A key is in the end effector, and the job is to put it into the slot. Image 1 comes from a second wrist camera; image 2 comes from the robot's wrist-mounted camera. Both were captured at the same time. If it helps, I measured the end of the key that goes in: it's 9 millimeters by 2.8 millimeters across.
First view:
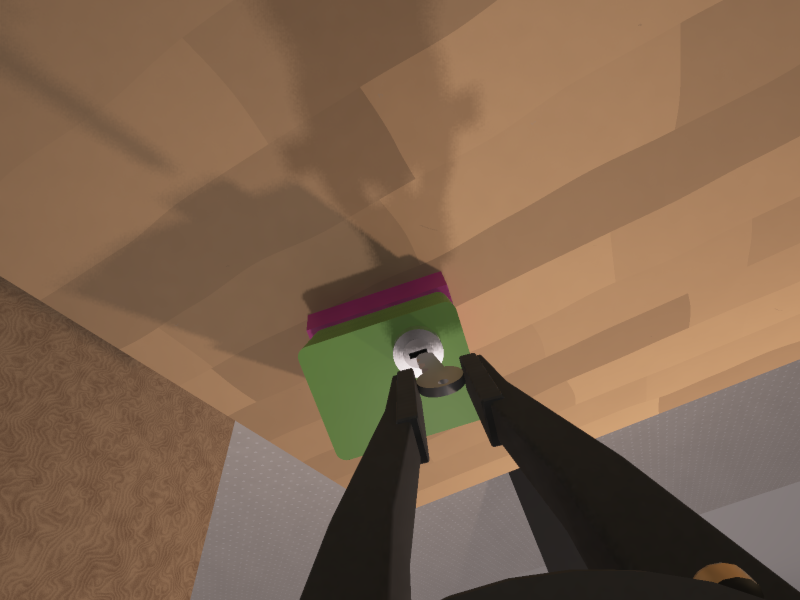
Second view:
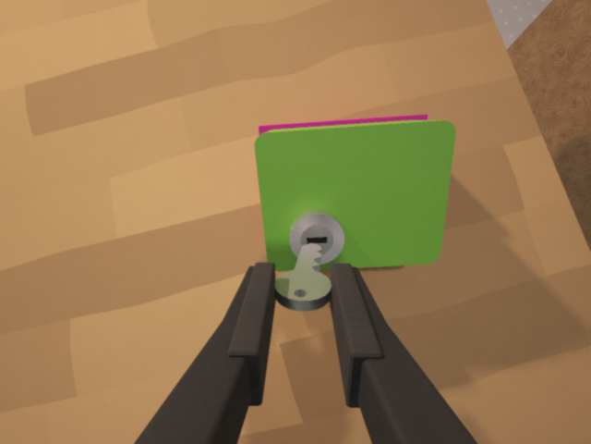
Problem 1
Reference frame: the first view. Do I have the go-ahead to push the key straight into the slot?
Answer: No. Swing the key's tail end 9° left, pivoting on its tip. Twist it 4° counterclockwise, as seen from its tail end. Move the key 1.8 mm left. Then slide it straight in.
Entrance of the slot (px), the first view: (418, 353)
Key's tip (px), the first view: (422, 356)
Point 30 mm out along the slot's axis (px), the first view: (422, 377)
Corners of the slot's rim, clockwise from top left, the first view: (408, 353), (426, 348), (428, 353), (410, 359)
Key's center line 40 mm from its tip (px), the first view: (446, 388)
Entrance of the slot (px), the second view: (317, 240)
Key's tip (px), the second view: (313, 246)
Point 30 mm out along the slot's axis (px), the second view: (321, 275)
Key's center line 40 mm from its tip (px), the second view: (299, 302)
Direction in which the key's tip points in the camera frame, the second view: [0.17, -0.34, 0.93]
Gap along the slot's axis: 5.8 mm
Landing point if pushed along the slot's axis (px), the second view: (312, 240)
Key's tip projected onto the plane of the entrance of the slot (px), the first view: (421, 352)

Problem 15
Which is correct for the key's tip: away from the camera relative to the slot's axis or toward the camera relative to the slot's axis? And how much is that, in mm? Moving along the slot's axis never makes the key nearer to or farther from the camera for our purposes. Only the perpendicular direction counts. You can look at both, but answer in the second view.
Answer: 0.0 mm

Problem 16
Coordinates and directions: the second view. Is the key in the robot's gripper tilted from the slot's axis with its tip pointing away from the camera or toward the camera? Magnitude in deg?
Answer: Away, 1°
